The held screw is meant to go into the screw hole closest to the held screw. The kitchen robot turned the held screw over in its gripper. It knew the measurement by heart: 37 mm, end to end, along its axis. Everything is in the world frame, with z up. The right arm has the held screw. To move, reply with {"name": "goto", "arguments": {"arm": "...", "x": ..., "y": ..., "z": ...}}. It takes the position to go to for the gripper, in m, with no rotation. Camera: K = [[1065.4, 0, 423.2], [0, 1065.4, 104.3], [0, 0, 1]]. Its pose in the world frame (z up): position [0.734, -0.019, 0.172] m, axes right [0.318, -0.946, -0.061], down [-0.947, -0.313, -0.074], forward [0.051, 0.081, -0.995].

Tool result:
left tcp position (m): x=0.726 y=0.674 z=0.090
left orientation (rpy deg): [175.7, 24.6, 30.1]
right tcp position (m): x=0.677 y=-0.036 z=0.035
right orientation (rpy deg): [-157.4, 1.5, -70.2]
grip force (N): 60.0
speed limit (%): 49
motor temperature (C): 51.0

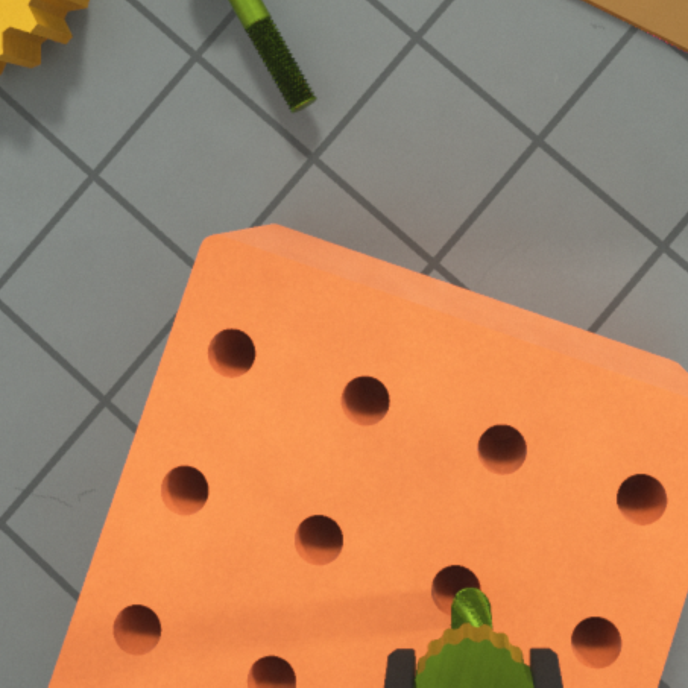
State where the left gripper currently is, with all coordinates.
x=0.726 y=0.674 z=0.090

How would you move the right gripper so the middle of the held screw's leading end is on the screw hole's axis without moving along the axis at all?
{"name": "goto", "arguments": {"arm": "right", "x": 0.678, "y": -0.033, "z": 0.035}}
